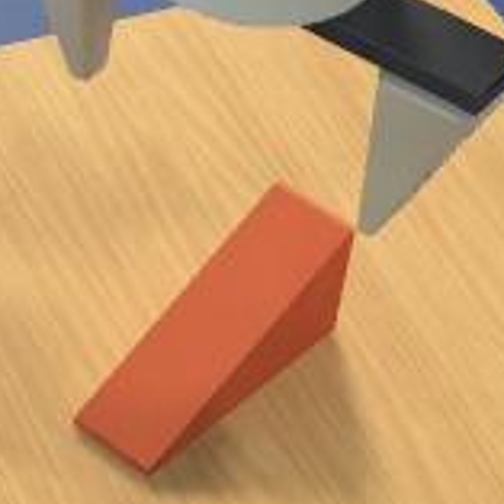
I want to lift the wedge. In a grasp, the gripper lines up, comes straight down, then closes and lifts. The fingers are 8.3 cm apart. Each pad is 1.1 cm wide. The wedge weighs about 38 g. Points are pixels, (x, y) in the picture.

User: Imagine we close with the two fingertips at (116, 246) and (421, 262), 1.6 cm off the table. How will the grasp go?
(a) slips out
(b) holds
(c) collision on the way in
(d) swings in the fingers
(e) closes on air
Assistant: a
